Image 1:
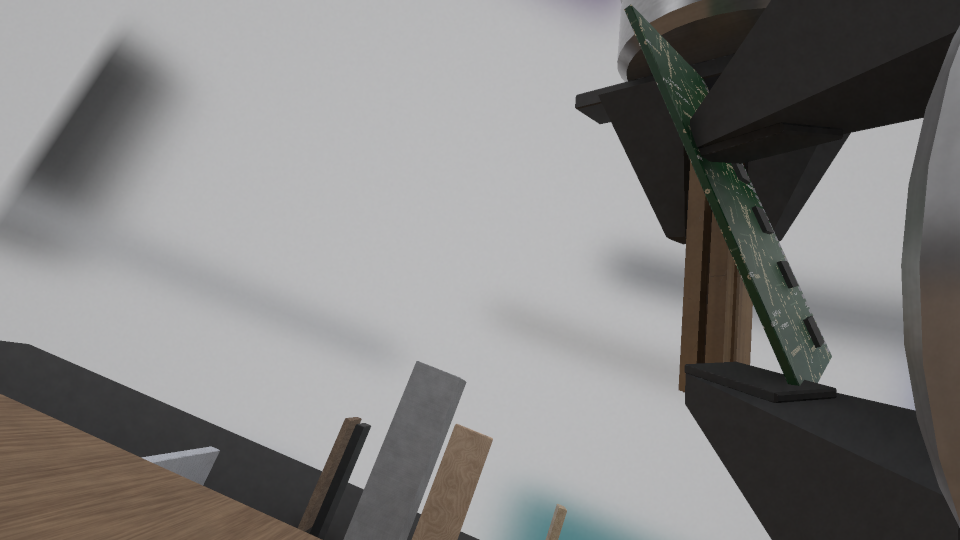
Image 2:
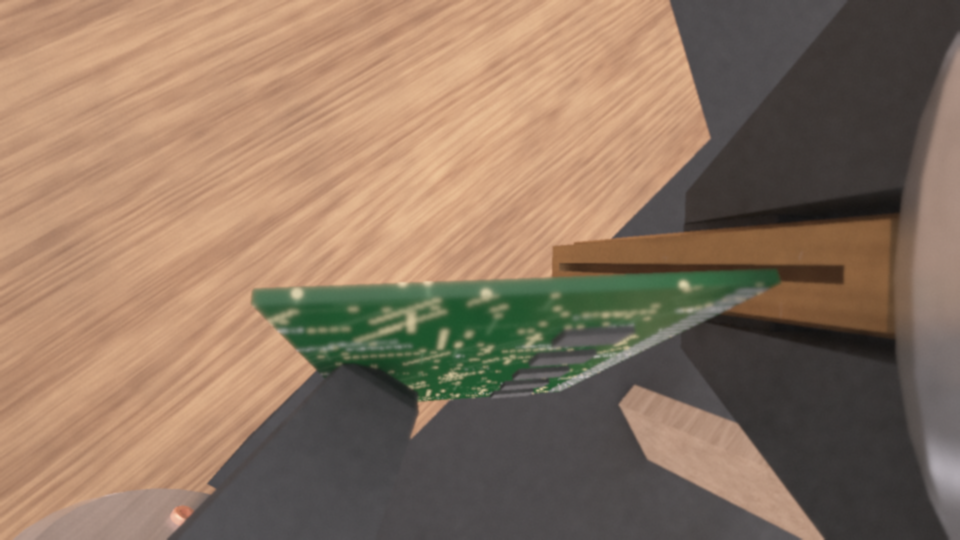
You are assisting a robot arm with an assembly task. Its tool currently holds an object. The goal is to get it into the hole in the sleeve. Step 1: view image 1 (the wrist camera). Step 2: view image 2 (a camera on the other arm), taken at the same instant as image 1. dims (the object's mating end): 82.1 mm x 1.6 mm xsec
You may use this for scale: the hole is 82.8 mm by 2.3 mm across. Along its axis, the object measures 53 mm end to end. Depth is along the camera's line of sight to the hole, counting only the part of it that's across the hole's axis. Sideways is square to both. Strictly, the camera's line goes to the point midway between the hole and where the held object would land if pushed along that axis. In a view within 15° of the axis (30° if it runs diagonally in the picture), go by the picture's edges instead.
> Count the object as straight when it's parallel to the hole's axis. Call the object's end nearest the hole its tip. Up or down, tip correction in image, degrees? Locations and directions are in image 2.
Down 3°
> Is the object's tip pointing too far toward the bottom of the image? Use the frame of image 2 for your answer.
No
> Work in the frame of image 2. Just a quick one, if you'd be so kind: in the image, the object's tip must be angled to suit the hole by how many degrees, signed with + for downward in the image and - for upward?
+3°
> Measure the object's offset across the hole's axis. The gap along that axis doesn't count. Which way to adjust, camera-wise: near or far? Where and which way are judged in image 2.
Far.
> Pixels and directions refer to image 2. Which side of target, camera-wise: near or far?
Near.
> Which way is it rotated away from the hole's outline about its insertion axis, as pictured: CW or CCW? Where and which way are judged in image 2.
CCW
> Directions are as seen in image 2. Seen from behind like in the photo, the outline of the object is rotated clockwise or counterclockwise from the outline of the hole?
counterclockwise
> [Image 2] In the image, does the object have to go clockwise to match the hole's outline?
Yes.
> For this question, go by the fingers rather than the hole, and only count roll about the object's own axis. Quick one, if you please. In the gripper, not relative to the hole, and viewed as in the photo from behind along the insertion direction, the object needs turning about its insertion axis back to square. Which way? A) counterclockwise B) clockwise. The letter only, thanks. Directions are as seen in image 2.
B
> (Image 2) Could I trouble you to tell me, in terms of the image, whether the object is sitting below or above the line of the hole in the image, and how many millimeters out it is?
Below, 16.5 mm
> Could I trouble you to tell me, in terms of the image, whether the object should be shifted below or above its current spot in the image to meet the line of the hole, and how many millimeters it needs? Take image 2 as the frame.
Above, 16.5 mm
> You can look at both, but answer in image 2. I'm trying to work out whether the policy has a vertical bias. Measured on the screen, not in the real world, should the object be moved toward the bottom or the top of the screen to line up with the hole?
Top
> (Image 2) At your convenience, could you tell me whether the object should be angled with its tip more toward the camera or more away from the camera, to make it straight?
Away
